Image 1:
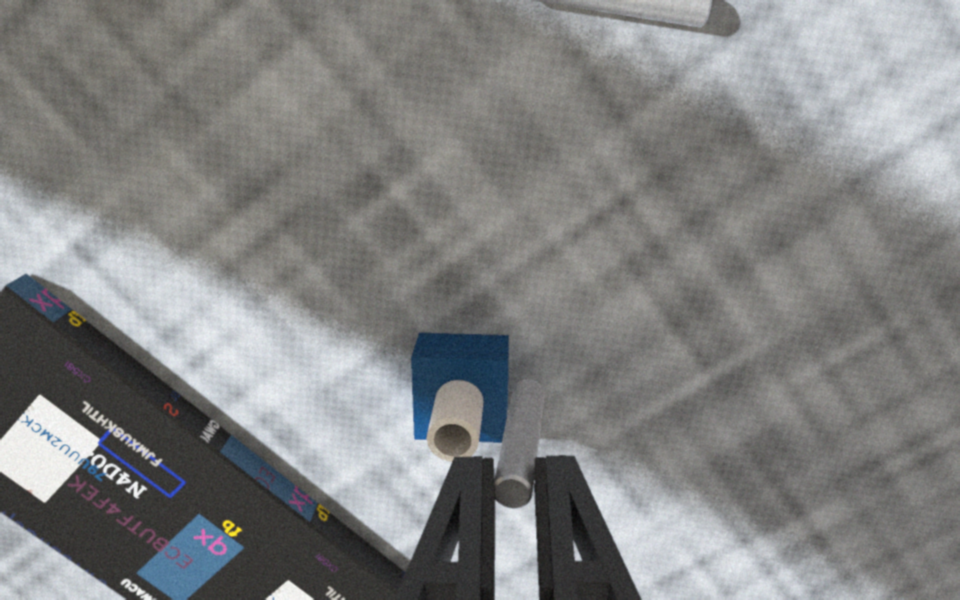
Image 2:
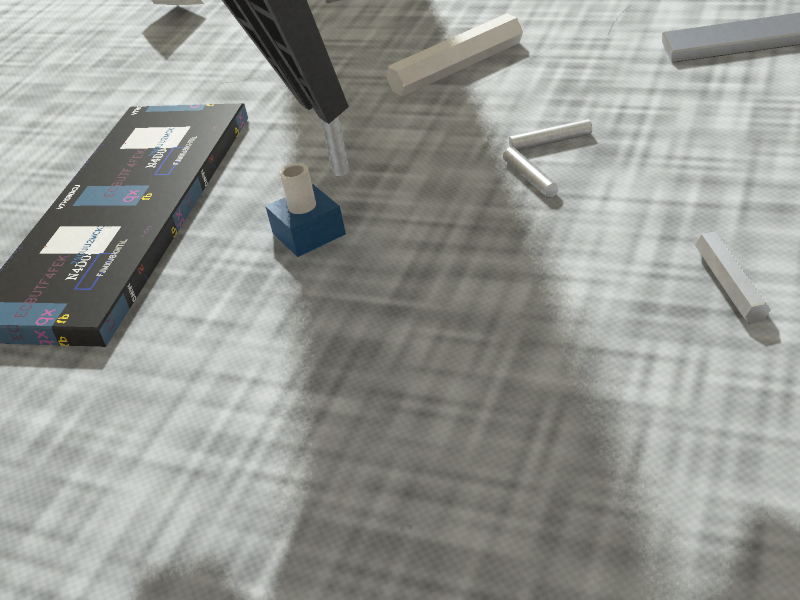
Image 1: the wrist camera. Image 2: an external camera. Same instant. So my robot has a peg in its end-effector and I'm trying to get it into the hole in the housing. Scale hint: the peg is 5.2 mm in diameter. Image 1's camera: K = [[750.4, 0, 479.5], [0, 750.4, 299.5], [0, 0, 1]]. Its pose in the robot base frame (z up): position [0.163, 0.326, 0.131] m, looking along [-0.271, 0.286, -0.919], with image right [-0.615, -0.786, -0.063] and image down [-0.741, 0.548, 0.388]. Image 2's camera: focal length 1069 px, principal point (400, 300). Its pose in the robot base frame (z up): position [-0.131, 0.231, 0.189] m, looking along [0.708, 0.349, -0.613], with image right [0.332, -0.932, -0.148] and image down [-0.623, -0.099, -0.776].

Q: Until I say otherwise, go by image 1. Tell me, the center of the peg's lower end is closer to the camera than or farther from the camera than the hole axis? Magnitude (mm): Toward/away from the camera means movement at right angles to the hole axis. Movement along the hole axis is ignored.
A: 10.9 mm closer

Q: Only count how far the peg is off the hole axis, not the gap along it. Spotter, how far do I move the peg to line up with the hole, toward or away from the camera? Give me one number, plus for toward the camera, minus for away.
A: -10.9 mm

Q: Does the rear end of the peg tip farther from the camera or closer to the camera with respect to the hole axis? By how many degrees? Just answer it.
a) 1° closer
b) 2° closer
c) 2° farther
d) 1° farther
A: b

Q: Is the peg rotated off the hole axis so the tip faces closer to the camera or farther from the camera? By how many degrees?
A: 2° farther

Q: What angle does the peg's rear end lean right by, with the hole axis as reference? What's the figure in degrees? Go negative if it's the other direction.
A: -4

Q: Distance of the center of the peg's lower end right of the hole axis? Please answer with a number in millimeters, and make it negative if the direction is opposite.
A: 11.8

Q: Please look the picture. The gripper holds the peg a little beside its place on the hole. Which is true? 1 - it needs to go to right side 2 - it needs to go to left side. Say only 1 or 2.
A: 2
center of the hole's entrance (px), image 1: (452, 440)
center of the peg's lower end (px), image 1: (528, 392)
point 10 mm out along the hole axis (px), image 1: (446, 475)
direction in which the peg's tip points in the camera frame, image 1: [0.14, -0.35, 0.93]
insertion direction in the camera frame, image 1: [0.06, -0.39, 0.92]
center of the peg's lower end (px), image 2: (341, 173)
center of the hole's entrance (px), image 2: (293, 171)
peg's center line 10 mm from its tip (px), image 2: (335, 143)
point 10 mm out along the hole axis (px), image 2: (286, 142)
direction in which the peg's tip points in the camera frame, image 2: [0.16, 0.82, 0.55]
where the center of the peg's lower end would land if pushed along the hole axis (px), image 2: (341, 174)
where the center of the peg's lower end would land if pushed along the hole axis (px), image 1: (528, 391)

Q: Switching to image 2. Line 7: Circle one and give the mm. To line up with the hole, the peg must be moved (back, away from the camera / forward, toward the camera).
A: Back, away from the camera, 7.9 mm

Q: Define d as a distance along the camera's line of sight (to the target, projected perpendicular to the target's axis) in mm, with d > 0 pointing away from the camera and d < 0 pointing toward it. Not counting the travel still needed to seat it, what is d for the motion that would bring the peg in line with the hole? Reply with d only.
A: 7.9
